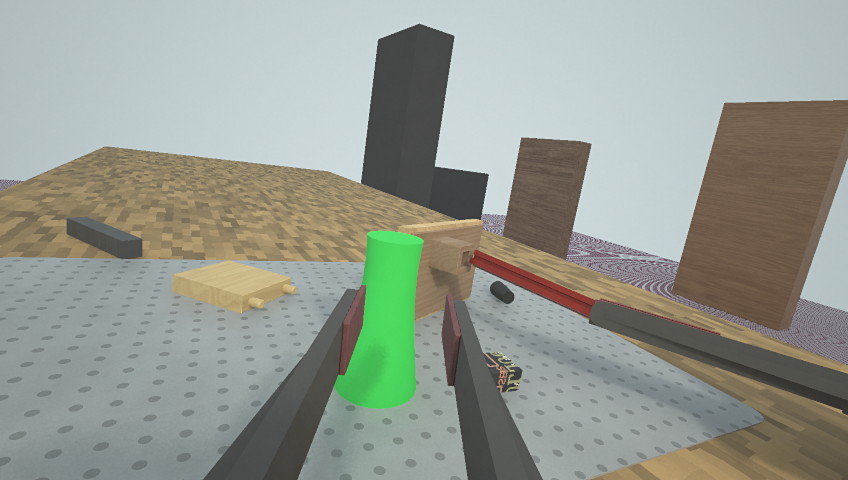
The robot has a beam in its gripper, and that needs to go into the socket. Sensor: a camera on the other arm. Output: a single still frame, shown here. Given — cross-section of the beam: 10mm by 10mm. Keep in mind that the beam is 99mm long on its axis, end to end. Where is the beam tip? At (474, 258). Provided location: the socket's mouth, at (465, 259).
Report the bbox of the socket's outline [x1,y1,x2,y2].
[460, 251, 470, 267]

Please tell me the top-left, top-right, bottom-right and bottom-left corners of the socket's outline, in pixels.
(463, 253), (470, 251), (468, 265), (460, 267)

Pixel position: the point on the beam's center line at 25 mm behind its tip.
(504, 271)

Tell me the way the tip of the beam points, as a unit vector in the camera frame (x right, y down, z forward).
[-0.72, -0.32, 0.62]

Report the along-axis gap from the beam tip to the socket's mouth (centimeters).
0.4

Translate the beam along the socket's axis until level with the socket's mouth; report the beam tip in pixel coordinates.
(469, 256)

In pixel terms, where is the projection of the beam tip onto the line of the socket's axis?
(471, 261)

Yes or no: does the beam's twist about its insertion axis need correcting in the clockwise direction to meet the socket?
No

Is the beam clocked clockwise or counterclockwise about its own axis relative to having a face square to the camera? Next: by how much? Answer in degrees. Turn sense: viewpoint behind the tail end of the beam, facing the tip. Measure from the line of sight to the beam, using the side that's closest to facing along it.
Hard to tell from this view: somewhere between 29° clockwise and 5° counterclockwise. I'd look again from closer, or from another side.

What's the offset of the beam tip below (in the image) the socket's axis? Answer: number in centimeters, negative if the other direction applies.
-0.3

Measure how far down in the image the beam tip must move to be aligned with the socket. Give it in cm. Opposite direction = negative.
0.3

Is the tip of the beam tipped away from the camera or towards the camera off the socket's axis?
away

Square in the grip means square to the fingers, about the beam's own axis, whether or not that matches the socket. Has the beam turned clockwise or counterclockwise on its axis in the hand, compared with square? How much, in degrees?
Can't tell exactly from this view: somewhere between 17° clockwise and 17° counterclockwise. A closer look or another angle would help.

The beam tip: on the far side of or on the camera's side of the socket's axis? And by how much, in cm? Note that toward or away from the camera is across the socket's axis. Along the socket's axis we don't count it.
0.4 cm to the far side

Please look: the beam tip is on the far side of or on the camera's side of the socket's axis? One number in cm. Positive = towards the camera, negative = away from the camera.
-0.4

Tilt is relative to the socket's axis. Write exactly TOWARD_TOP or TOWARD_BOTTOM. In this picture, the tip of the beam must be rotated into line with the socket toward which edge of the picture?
TOWARD_BOTTOM

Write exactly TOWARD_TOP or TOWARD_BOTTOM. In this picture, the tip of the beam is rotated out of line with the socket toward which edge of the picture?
TOWARD_TOP
